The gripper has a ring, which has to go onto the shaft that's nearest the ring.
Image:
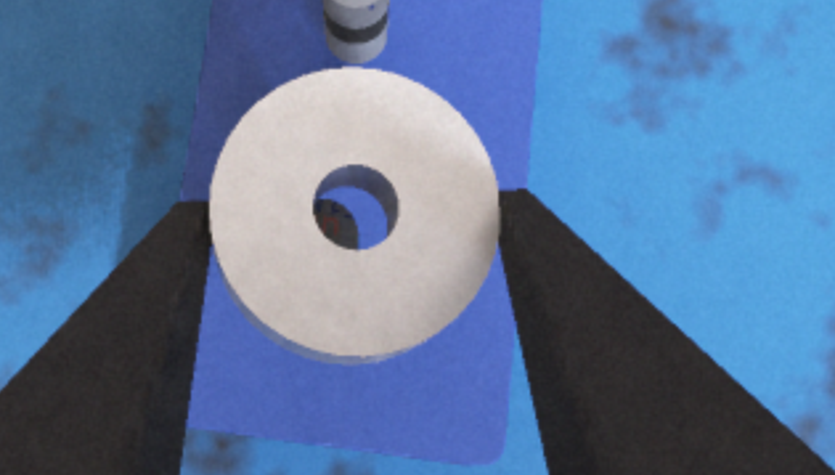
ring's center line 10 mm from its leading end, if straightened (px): (346, 210)
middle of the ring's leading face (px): (347, 226)

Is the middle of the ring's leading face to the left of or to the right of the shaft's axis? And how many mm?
3.4 mm right

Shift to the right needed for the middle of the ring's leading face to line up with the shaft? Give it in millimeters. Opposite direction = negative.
-3.4
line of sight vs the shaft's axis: 10°
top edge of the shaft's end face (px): (320, 210)
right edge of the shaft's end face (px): (342, 232)
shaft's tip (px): (320, 232)

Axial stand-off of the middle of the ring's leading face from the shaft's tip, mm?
Unclear when looking along the axis: probably 0 to 7 mm. A look from the side would settle it.

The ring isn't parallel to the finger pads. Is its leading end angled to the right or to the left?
left
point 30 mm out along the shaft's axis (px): (311, 179)
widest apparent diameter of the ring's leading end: 271 px
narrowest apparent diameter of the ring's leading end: 264 px
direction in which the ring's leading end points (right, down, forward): [-0.07, 0.30, 0.95]

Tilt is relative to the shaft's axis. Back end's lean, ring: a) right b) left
a

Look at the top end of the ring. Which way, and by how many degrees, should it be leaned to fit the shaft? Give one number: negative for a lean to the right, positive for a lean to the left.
+5°

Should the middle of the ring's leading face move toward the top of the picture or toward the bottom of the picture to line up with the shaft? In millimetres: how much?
0.2 mm down

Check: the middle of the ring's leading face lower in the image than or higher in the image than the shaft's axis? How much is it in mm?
0.2 mm higher
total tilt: 5°
